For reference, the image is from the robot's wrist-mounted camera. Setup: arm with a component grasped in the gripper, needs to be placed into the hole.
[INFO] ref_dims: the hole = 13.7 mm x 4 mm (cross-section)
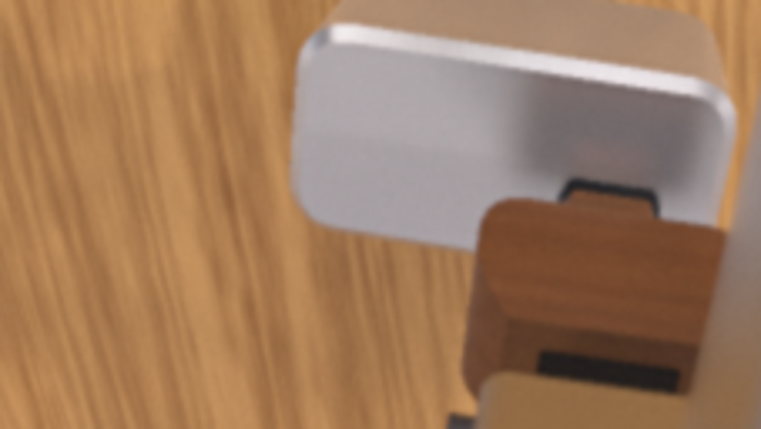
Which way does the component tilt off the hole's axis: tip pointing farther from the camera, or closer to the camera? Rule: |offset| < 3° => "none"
none
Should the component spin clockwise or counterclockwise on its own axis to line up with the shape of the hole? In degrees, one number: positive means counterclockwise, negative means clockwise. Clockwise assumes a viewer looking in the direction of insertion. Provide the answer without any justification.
0
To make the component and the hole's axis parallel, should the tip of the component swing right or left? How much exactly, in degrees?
0°
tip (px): [610, 203]
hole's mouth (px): [610, 198]
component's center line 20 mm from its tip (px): [608, 276]
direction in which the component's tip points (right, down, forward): [0.04, -0.33, 0.94]
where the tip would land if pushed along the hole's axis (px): [610, 198]
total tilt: 0°
